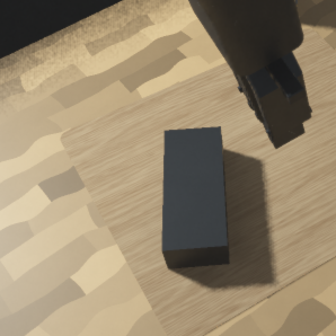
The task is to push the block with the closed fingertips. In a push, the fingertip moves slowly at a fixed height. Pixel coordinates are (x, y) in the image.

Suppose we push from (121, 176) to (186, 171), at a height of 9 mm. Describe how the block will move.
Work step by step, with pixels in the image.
In the image, it goes mostly right.
The center of mass is at (195, 194). Projected to the push's height, it's at (196, 198).
The push's line passes above the center of mass.
Pushing right, above the center of mass, turns it clockwise.
Answer: It slides, and turns clockwise by about 20° (seen from above).
